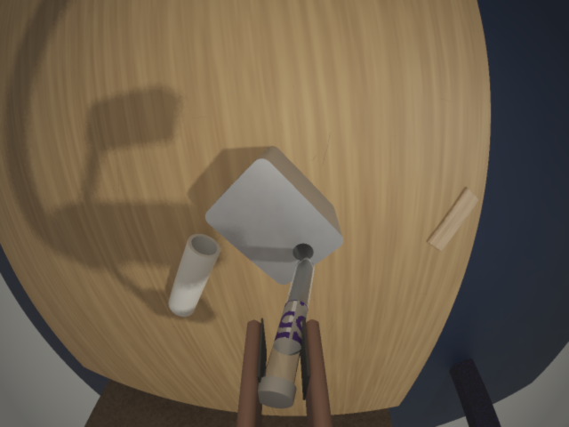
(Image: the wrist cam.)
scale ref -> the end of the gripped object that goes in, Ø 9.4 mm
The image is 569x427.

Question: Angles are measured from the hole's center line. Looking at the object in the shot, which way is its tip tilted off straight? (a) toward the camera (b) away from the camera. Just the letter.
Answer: b
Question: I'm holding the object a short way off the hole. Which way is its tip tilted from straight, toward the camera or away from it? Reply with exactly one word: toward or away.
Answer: away
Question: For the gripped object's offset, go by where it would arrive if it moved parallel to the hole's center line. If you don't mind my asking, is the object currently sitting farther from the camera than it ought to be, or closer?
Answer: farther
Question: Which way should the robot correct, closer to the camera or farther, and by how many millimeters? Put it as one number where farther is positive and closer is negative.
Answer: -2.3 mm
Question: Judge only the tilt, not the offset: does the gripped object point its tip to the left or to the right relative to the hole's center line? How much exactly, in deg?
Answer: Right, 6 deg
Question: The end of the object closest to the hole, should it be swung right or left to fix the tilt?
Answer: It should be swung left.
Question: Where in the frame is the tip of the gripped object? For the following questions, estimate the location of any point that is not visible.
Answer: (306, 259)
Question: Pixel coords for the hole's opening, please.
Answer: (303, 252)
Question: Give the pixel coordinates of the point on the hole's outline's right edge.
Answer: (313, 252)
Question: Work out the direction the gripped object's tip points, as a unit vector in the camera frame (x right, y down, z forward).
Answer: [0.19, -0.33, 0.93]
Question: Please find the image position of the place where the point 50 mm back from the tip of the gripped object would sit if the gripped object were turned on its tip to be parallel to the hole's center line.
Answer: (307, 333)
